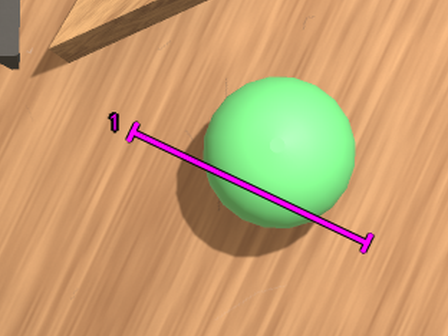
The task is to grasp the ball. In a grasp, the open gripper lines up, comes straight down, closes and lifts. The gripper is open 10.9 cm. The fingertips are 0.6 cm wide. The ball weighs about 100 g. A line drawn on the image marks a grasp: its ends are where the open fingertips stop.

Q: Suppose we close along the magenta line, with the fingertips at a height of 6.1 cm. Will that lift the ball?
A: No.
